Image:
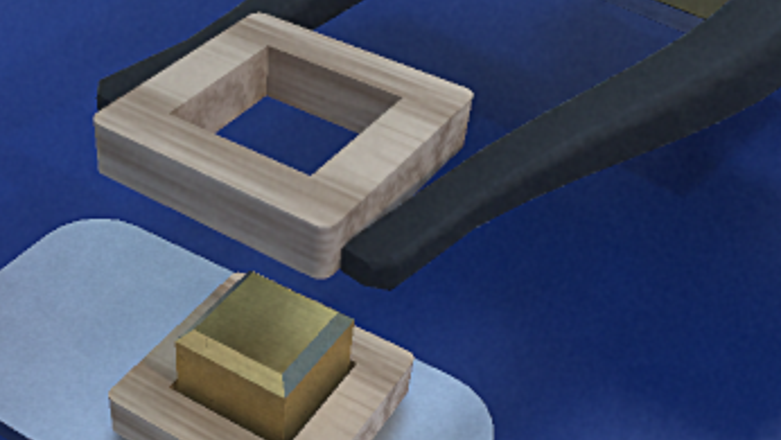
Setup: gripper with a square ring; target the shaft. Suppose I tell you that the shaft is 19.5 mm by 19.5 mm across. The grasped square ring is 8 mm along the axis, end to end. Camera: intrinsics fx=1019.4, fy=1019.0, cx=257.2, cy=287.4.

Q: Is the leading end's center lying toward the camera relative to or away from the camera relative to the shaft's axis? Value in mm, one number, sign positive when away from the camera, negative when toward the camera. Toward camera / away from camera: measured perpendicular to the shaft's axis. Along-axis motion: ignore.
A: 3
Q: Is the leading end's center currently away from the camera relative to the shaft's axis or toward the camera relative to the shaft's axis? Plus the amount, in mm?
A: away, 3 mm
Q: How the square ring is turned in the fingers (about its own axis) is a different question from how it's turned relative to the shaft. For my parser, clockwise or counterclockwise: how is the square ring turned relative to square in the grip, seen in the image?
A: counterclockwise
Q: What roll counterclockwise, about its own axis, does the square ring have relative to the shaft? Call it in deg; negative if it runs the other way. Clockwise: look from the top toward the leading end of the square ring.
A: -2
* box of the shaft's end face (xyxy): [193, 272, 337, 374]
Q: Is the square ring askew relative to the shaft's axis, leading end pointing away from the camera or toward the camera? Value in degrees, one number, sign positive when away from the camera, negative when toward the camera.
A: 0
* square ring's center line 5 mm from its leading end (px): (286,125)
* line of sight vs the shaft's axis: 45°
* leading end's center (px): (284,157)
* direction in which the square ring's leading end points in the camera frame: [-0.02, 0.73, 0.68]
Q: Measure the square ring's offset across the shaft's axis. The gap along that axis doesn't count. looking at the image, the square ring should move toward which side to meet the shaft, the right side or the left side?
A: the left side
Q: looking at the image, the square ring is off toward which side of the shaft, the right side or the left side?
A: the right side
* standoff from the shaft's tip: 28 mm
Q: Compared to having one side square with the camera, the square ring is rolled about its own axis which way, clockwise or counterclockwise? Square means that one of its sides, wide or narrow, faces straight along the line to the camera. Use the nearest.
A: clockwise
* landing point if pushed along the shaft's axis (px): (277,309)
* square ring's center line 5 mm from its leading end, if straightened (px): (286,125)
